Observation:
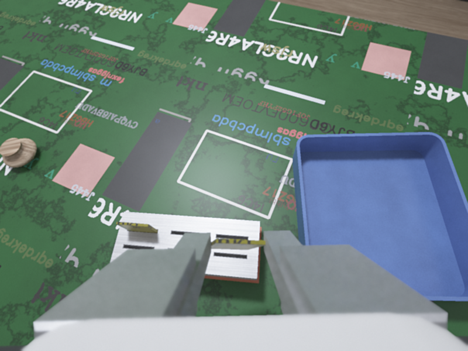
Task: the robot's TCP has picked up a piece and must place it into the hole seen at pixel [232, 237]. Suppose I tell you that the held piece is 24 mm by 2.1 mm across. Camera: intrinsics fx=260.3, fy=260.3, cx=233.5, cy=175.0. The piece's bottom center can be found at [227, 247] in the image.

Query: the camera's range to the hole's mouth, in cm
20.2 cm
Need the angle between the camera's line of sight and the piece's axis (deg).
13
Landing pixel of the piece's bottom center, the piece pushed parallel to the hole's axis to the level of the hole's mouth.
[233, 257]
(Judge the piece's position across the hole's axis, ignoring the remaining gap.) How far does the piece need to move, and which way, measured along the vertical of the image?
14.9 mm toward the top
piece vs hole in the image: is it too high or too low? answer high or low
low
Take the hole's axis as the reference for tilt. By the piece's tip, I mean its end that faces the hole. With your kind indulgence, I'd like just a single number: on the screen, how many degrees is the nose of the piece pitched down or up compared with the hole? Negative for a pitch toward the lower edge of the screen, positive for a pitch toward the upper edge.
+4°
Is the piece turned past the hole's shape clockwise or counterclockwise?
counterclockwise
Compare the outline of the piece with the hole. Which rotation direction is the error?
Counterclockwise
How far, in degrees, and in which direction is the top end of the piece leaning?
17° to the right
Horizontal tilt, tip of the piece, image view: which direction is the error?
Left
